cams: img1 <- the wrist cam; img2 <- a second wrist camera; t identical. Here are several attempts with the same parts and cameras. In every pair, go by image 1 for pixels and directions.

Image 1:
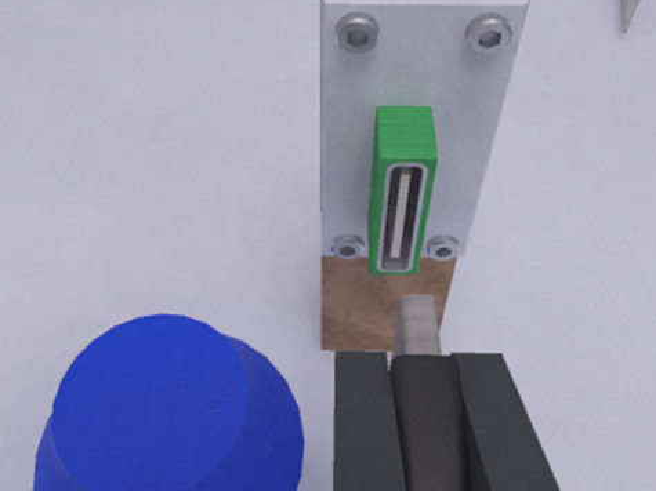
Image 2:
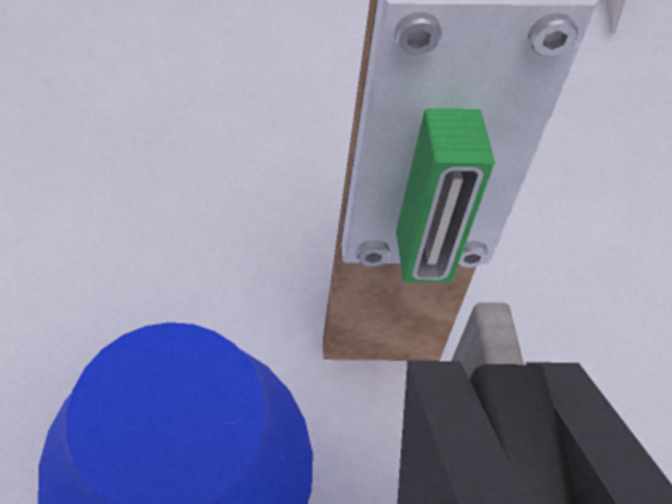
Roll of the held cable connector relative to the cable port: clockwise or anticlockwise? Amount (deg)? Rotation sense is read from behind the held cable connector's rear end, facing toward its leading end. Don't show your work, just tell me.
0 deg
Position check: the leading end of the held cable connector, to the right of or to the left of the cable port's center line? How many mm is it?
0.0 mm
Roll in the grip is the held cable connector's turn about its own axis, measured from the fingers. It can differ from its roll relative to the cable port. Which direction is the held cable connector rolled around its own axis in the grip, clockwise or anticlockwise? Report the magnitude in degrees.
0 deg
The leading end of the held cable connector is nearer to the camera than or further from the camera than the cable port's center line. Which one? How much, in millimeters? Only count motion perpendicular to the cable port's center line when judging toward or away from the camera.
0.0 mm
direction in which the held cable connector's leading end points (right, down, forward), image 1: [0.01, -0.74, 0.67]

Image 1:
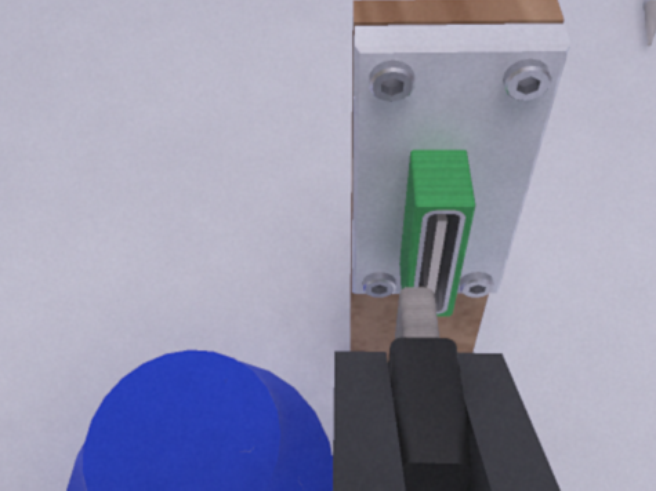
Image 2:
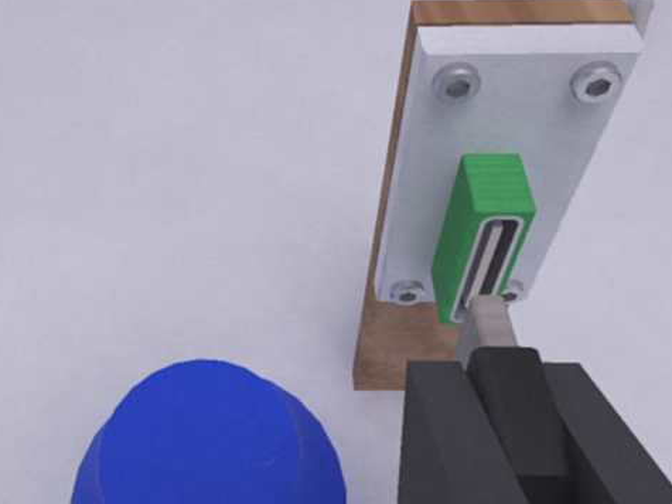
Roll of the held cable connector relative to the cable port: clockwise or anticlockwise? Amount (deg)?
clockwise, 1 deg
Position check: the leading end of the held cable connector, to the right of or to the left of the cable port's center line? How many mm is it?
left, 5.5 mm
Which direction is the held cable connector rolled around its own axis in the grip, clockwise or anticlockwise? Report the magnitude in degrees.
0 deg
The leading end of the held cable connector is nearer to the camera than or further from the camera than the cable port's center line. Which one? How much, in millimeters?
nearer, 2.3 mm
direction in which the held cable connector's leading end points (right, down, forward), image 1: [0.03, -0.64, 0.77]

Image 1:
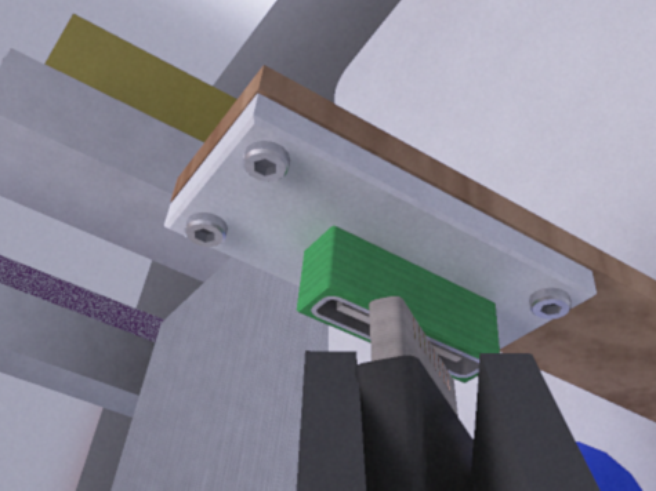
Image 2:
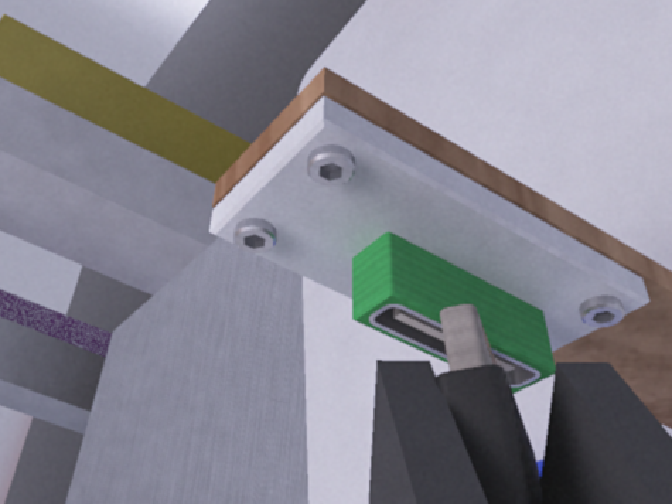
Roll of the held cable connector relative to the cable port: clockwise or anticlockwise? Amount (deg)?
clockwise, 35 deg
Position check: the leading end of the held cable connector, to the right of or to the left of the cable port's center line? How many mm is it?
right, 2.2 mm
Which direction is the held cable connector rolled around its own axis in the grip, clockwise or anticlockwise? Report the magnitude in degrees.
anticlockwise, 23 deg
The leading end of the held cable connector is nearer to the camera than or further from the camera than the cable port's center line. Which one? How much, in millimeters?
nearer, 2.7 mm
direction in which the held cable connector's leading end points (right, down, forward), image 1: [0.01, -0.74, 0.67]

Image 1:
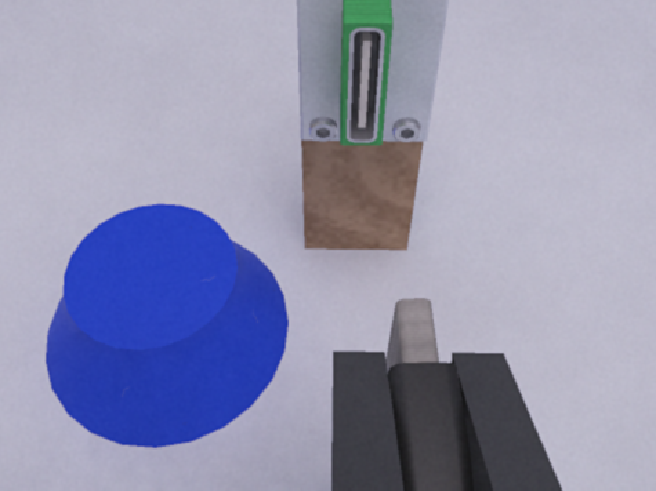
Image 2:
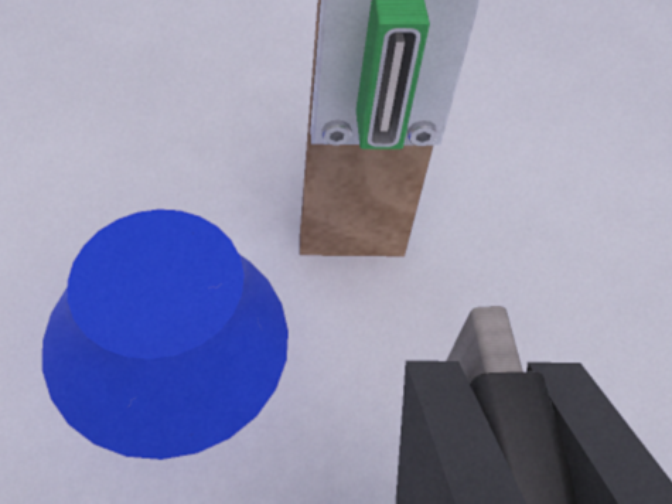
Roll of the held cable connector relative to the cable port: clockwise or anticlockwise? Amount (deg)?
0 deg
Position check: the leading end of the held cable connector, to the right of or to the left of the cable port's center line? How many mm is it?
right, 4.6 mm
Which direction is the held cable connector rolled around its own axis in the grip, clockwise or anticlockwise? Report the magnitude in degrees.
0 deg
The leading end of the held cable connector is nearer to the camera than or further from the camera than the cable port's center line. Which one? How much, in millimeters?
further, 0.8 mm
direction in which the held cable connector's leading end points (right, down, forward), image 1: [-0.03, -0.79, 0.62]
